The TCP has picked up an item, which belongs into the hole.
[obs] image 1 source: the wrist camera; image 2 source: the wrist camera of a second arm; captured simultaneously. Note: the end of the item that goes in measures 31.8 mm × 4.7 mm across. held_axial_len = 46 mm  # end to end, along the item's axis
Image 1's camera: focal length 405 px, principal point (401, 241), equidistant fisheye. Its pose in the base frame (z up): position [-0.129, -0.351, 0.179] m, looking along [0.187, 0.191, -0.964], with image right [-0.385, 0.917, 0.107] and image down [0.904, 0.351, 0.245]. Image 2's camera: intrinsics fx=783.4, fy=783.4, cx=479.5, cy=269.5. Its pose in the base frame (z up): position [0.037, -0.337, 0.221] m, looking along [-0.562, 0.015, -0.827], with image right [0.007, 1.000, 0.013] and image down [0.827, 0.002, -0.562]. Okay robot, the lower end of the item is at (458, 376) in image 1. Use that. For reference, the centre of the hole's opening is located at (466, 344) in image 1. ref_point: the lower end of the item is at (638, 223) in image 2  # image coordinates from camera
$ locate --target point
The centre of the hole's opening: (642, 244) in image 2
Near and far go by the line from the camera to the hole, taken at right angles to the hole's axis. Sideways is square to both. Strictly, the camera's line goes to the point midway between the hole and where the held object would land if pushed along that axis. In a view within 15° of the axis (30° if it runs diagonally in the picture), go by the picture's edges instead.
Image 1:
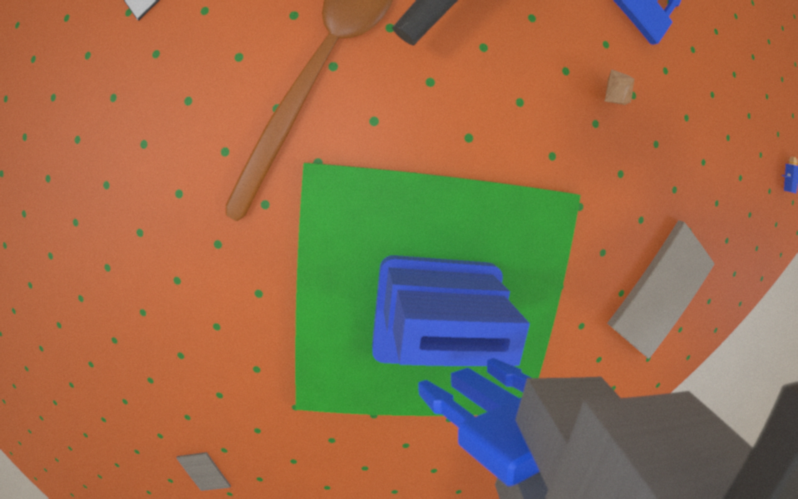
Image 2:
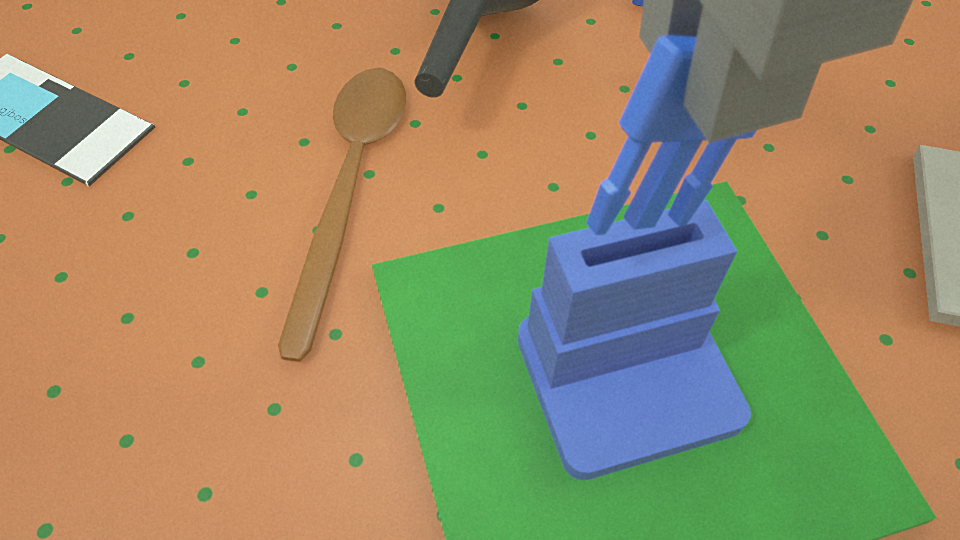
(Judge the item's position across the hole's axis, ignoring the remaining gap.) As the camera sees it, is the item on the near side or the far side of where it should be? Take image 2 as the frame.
the near side
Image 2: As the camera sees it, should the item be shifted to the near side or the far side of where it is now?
the far side
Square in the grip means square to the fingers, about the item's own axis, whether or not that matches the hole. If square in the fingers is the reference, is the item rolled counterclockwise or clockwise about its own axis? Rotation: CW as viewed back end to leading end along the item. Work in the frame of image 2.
counterclockwise
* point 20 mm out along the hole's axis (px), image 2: (658, 194)
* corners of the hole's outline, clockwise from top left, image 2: (579, 250), (696, 222), (705, 238), (587, 267)
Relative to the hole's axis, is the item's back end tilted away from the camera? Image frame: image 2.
yes
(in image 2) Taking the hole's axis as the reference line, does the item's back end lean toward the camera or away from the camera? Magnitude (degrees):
away, 19°
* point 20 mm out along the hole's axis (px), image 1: (482, 375)
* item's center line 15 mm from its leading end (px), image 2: (665, 172)
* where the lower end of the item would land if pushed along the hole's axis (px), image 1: (448, 352)
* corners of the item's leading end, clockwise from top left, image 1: (418, 382), (494, 357), (494, 370), (418, 395)
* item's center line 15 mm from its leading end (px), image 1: (487, 395)
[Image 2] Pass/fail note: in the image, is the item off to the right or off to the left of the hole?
Off to the left
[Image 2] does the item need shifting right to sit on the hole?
yes
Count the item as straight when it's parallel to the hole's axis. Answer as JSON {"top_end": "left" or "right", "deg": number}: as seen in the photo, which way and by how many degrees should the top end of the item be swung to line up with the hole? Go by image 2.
{"top_end": "left", "deg": 10}
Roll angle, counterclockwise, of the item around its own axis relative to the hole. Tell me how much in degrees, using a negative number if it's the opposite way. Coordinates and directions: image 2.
8
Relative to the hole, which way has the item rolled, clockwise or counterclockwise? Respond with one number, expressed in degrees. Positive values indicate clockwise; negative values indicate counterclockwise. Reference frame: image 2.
-8
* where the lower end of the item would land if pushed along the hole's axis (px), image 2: (627, 260)
